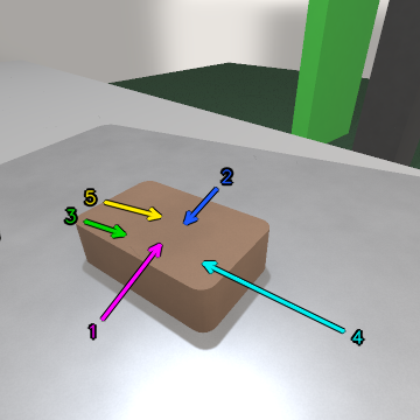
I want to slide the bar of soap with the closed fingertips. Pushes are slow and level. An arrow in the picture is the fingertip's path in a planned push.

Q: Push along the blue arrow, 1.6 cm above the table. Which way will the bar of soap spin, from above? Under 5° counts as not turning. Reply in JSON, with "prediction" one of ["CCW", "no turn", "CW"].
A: {"prediction": "no turn"}
